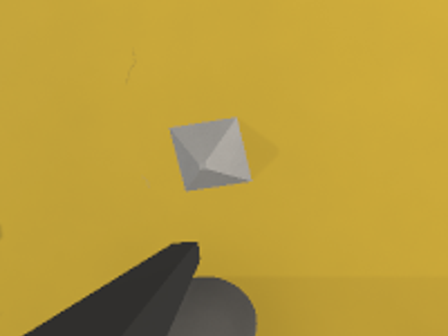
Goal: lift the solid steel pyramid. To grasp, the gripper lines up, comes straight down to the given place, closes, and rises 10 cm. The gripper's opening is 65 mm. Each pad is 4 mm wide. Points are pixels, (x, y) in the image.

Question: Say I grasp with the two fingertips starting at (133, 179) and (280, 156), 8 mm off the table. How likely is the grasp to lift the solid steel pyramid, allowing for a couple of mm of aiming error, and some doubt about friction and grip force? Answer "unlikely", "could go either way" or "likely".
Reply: unlikely
